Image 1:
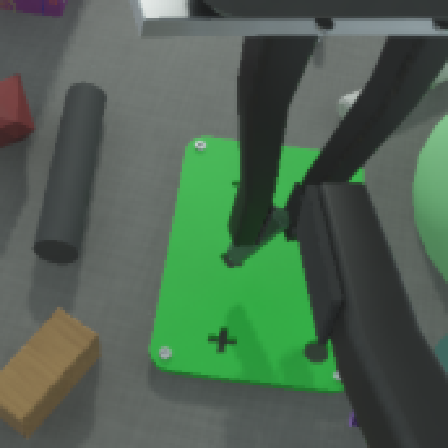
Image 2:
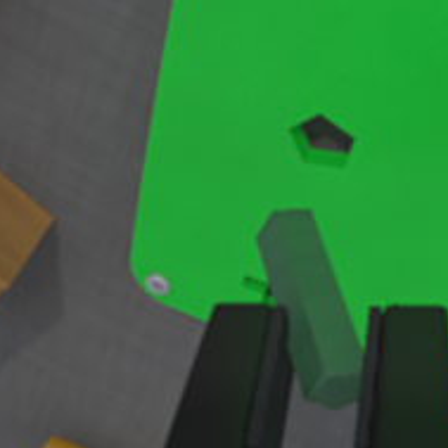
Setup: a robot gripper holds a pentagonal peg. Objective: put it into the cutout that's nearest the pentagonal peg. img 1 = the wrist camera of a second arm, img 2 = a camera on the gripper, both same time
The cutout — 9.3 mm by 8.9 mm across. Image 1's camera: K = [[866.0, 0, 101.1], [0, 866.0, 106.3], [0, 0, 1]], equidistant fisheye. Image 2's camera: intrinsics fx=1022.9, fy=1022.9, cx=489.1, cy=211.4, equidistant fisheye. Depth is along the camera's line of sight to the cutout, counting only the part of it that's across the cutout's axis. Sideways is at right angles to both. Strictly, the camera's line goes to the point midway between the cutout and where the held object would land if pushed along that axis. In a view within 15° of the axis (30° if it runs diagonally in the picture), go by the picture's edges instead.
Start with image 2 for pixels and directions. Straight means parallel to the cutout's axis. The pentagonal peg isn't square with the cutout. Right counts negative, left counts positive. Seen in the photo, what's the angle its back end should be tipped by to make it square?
29°
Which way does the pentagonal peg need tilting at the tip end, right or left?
Right
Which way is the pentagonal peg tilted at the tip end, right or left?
Left
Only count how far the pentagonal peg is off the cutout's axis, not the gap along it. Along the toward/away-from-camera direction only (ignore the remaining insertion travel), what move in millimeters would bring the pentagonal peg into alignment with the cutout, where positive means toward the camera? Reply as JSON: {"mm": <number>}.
{"mm": 5.5}
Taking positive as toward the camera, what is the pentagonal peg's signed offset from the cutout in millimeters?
-5.5 mm
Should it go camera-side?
Yes.
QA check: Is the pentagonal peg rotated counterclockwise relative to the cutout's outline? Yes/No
Yes
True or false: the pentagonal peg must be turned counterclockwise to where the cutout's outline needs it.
False
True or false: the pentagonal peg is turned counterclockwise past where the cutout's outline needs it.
True
